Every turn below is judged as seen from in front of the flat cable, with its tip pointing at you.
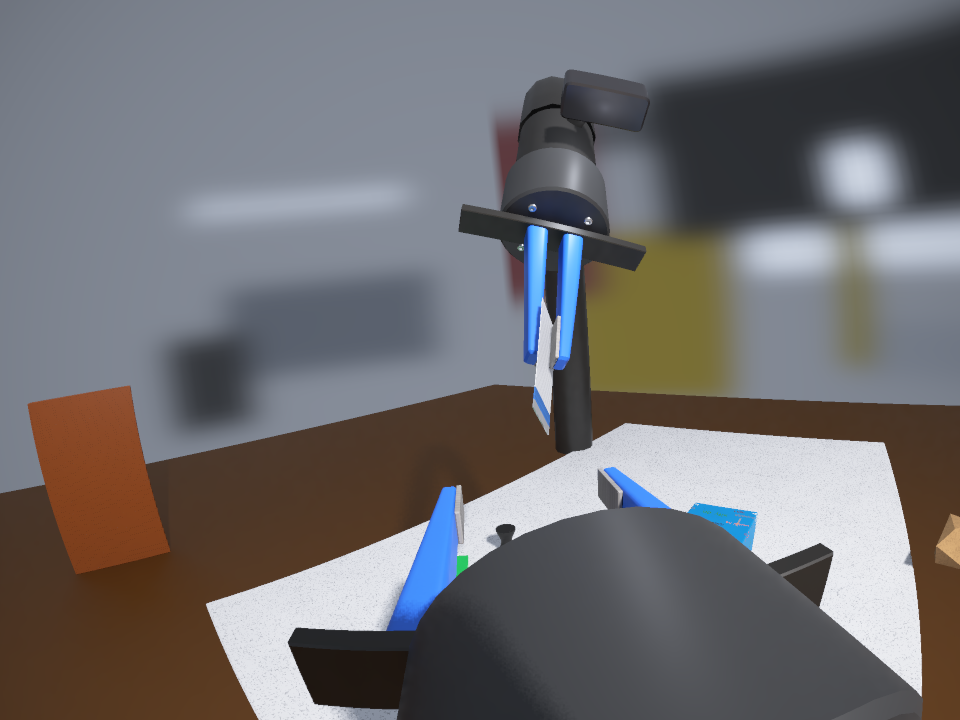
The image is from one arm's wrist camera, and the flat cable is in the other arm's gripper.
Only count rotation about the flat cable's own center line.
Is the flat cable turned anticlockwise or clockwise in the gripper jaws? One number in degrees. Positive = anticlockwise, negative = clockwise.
+28

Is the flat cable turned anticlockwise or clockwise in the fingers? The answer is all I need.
anticlockwise
